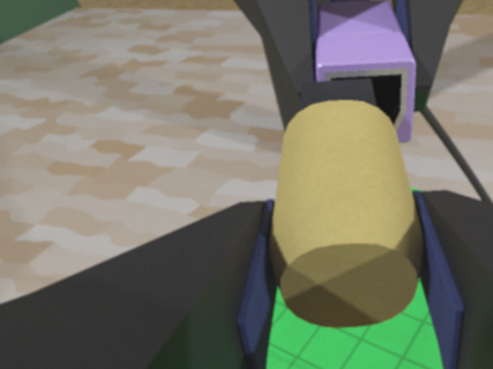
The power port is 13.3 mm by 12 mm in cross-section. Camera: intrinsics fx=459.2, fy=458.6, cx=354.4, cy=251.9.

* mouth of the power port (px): (366,106)
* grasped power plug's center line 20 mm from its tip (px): (341,162)
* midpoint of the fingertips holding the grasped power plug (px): (345,223)
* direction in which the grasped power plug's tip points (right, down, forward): [-0.05, -0.67, 0.74]
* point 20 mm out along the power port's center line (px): (375,159)
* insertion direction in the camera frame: [-0.05, -0.67, 0.74]
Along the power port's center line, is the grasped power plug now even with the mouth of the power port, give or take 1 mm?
yes
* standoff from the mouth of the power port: 0.2 mm
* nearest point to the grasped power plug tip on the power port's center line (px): (367,106)
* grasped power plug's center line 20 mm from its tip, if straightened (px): (341,162)
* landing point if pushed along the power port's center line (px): (338,108)
